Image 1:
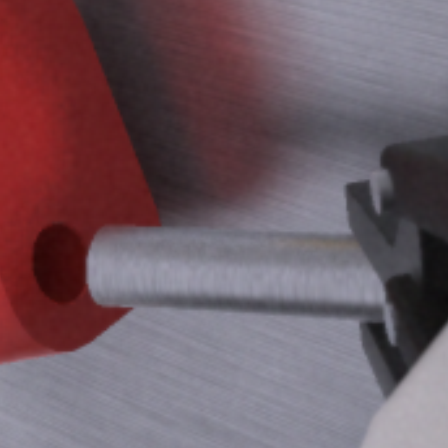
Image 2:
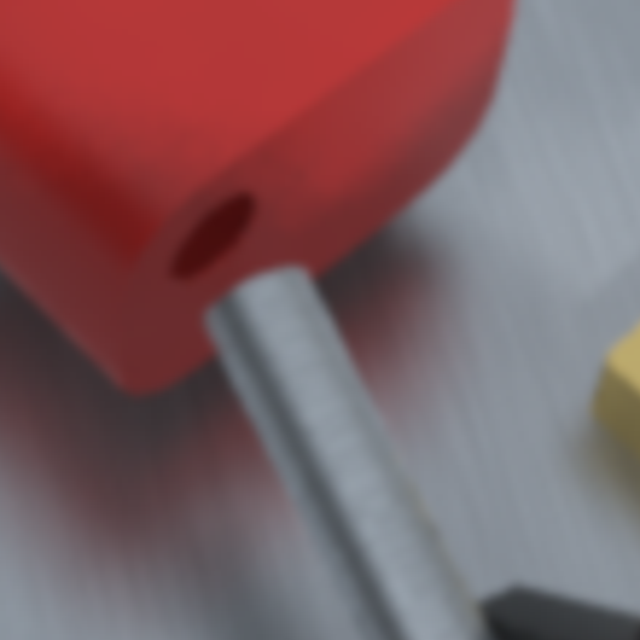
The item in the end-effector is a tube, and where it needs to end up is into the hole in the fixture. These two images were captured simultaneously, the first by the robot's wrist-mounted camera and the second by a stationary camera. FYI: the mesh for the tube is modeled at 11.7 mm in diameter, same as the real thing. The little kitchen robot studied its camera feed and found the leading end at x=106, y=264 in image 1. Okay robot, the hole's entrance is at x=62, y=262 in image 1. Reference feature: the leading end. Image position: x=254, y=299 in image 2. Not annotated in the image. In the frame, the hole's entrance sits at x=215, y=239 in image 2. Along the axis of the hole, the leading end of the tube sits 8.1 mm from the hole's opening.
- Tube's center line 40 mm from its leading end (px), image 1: x=363, y=277
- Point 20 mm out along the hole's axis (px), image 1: x=161, y=239
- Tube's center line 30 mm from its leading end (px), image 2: x=384, y=553
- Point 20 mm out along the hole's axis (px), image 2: x=347, y=364
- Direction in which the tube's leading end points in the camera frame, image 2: [-0.43, -0.85, 0.29]
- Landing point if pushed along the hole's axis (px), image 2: x=202, y=249
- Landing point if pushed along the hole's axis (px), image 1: x=67, y=273
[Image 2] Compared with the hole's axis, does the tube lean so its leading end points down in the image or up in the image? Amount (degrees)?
Up, 19°
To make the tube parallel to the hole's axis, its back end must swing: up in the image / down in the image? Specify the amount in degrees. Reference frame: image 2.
Up, 19°
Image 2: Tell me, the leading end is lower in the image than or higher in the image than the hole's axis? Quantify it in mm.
Lower, 1.7 mm
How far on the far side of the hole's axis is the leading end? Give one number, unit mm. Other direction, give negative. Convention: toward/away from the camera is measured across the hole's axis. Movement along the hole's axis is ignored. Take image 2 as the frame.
-0.7
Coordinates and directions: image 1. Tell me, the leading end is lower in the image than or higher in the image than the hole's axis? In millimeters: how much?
Lower, 1.7 mm
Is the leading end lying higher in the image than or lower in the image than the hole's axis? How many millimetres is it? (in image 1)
Lower, 1.7 mm
